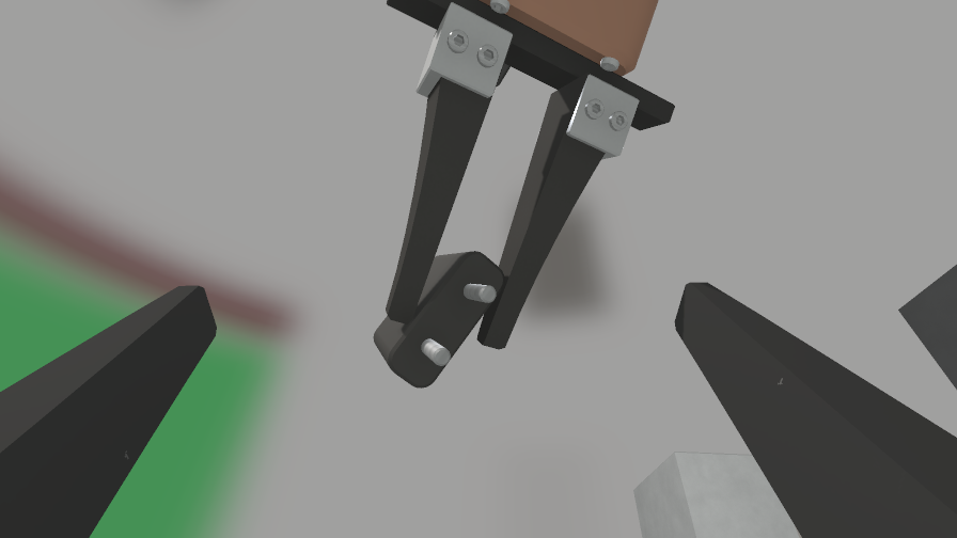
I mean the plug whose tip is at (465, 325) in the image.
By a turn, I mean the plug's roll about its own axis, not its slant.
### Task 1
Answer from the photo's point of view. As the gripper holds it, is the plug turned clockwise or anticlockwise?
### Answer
Clockwise
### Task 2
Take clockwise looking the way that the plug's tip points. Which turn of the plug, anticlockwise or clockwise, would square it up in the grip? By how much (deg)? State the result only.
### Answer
Clockwise, 21°
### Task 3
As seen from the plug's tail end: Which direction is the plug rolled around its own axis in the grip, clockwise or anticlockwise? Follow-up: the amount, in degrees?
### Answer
Anticlockwise, 21°
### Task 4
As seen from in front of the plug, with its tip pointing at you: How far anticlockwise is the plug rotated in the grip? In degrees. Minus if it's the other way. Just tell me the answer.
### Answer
-21
